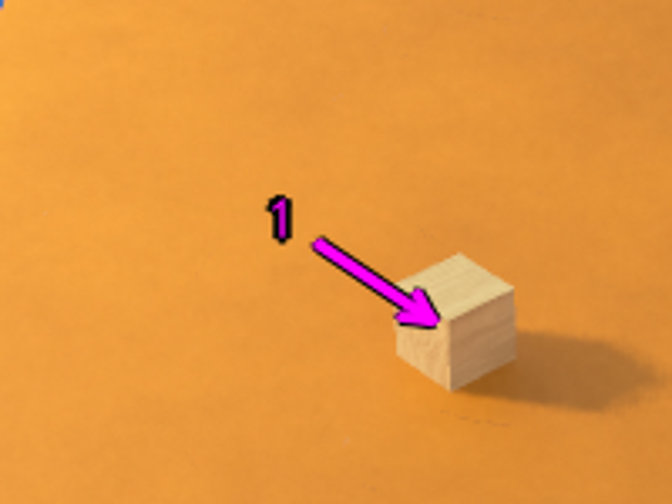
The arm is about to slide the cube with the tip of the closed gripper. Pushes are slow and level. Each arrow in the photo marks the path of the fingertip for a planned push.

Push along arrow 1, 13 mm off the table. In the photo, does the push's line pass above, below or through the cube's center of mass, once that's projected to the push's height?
Below it

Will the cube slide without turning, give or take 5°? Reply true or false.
false
